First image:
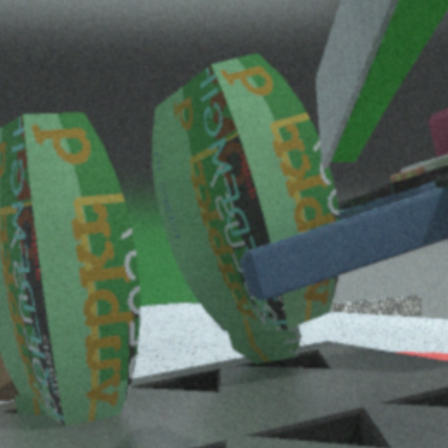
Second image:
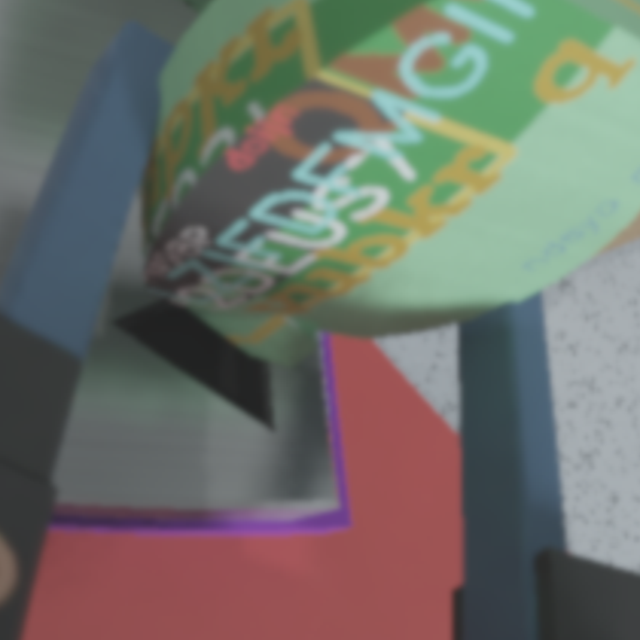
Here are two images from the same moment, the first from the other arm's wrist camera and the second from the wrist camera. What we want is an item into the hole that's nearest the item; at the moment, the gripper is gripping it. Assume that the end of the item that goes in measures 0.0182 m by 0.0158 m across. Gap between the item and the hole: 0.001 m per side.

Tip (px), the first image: x=282, y=356
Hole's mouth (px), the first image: x=293, y=361
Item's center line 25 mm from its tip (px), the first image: x=251, y=250
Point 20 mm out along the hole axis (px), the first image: x=288, y=273
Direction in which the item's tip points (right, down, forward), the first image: [0.30, 0.93, 0.20]
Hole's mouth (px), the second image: x=217, y=335
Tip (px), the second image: x=222, y=310
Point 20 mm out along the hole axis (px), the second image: x=298, y=284
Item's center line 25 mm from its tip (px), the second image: x=346, y=206
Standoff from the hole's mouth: 2 mm
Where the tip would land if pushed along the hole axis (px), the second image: x=217, y=314
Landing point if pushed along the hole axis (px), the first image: x=283, y=363
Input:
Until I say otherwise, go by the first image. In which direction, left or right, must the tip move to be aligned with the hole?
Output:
Right
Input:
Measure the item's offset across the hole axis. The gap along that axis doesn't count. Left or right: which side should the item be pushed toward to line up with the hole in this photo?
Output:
right
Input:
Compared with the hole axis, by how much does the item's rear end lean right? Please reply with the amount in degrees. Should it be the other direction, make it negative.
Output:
-12
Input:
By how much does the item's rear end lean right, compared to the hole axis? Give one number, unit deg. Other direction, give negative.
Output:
-12
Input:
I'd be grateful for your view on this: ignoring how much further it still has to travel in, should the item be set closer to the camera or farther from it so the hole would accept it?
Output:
farther
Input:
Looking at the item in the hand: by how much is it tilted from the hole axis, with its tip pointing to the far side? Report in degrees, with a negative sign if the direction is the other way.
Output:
0
